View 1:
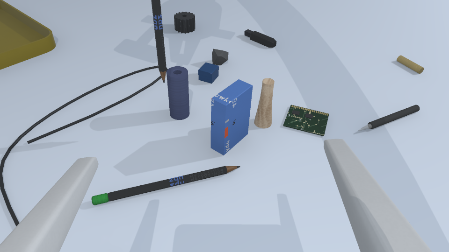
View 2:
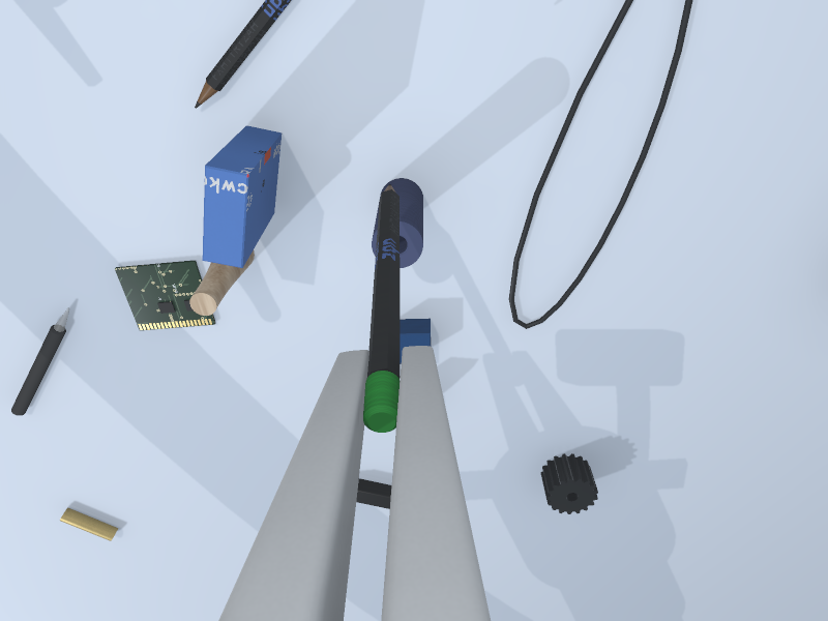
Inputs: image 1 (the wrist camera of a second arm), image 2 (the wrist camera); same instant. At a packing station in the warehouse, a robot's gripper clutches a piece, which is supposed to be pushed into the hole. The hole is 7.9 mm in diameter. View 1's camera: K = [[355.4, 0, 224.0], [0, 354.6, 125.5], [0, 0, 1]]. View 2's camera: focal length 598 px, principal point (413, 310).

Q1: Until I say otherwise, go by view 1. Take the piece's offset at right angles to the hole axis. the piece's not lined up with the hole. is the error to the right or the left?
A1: to the left
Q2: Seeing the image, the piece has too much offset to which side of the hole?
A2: The left
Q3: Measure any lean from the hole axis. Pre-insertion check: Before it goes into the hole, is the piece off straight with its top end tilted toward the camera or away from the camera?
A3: Its top end is tilted 3.0° away from the camera.
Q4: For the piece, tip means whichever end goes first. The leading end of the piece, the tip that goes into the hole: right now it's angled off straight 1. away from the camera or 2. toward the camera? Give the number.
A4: 2
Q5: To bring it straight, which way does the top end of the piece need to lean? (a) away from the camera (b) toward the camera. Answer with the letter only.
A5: b
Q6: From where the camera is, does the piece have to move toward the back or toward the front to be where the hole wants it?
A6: back
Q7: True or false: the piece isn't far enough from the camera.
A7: True
